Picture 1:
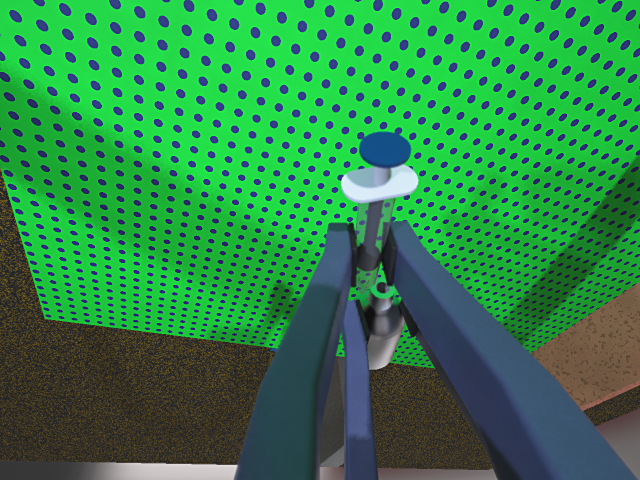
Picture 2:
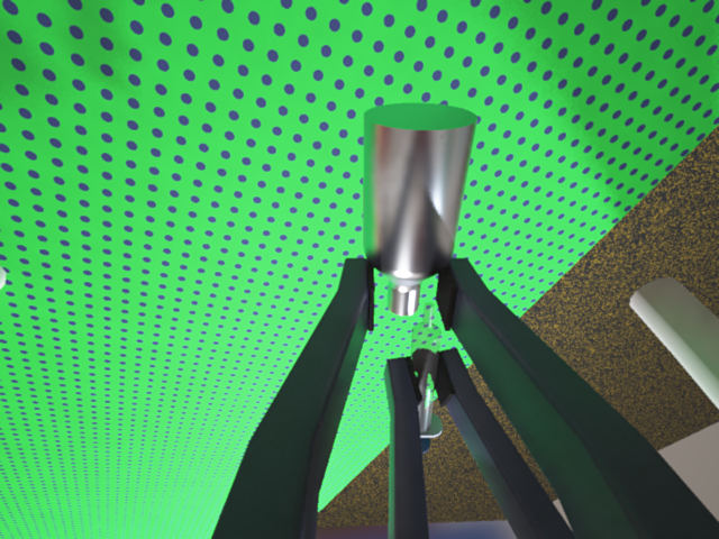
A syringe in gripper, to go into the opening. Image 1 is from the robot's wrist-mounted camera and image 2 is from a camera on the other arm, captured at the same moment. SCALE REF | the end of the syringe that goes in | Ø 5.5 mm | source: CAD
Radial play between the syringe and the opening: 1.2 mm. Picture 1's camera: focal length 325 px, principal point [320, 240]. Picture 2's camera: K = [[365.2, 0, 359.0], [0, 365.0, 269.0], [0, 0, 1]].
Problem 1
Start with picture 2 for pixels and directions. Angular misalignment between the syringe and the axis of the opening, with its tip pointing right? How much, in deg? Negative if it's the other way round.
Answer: -2

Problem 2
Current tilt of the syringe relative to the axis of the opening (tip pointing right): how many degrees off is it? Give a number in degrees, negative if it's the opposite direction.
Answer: -2

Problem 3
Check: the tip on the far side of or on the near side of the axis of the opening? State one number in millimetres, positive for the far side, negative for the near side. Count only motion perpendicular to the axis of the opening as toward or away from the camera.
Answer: 3.1

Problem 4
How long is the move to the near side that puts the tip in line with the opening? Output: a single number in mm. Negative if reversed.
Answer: 3.1

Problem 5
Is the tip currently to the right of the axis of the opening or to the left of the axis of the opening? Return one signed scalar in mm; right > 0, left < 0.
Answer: 12.0

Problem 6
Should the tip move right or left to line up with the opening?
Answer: left

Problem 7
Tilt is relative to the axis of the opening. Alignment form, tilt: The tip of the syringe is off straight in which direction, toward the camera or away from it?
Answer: The tip is off straight by 5° away from the camera.

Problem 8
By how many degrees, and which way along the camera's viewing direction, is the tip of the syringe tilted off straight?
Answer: 5° away from the camera
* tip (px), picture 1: [361, 290]
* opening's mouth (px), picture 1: [382, 287]
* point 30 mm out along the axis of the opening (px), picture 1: [389, 255]
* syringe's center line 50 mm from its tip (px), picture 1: [370, 240]
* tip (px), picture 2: [429, 304]
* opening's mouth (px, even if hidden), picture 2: [402, 305]
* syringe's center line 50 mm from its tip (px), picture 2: [422, 380]
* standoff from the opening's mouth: 0.4 mm
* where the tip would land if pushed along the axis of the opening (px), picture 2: [429, 304]
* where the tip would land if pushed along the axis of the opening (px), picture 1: [361, 290]
